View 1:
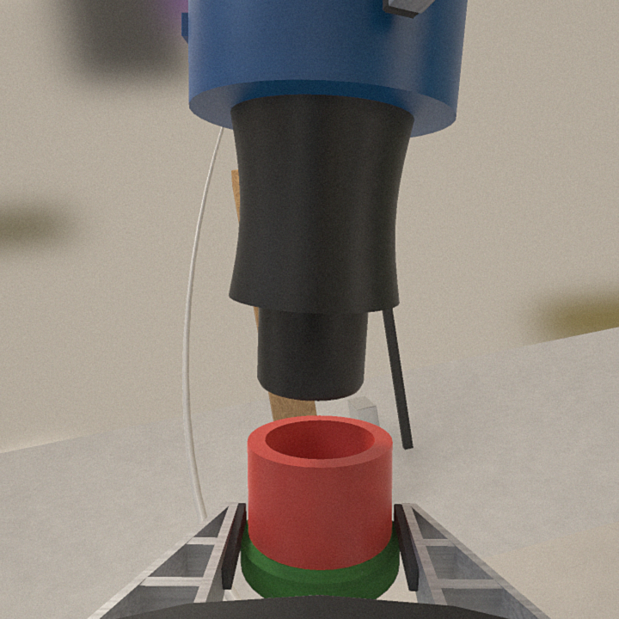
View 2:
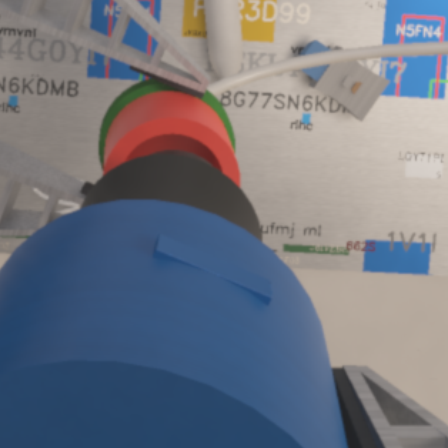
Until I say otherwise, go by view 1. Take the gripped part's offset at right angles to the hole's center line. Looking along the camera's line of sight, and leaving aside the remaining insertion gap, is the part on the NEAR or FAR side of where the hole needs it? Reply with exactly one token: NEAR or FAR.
NEAR

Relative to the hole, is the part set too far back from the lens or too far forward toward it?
Too far forward toward the lens, 0.7 mm.

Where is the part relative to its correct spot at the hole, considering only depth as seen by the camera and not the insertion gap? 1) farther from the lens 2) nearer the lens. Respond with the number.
2

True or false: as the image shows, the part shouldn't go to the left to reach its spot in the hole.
True

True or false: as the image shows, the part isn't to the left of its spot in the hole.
False

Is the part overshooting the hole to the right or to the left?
left

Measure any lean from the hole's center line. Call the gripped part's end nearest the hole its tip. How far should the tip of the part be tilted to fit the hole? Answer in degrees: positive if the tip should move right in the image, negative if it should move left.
+2.7°

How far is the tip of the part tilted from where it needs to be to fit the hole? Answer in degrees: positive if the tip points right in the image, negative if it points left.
-2.7°

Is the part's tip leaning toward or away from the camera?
It's leaning away from the camera.

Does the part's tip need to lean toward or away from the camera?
It needs to lean toward the camera.
